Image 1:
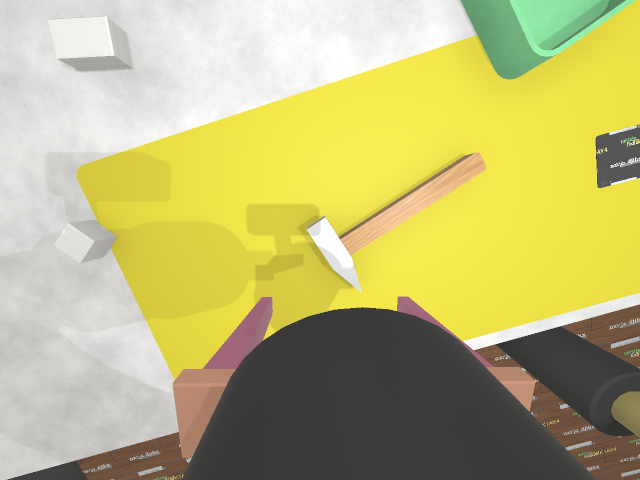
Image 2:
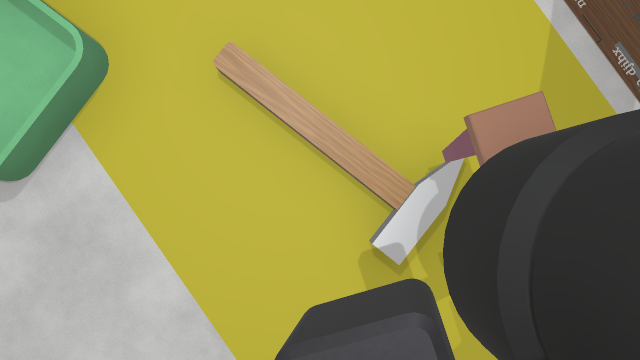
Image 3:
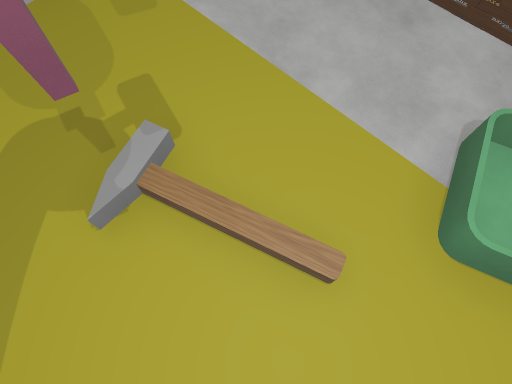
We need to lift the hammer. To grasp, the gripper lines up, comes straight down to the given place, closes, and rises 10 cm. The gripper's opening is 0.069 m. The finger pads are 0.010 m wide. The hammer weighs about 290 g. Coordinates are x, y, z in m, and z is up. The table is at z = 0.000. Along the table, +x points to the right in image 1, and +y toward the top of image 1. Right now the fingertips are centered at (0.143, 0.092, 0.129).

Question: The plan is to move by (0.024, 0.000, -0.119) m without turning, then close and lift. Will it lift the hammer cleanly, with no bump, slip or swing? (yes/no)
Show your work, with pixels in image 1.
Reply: Open fingertips: (316, 253) and (381, 253)
Their height above the table: 0.010 m
Way in: clear.
The fingers overlap it by 0.013 m from their tips.
Width at the pads: 0.033 m
Once gripped, the pads press on it about 15° from head-on.
Weight: about 290 g
Center of mass: (342, 245), 0.009 m horizontally from the middle of where it's gripped
The pads can hold that.
Answer: yes
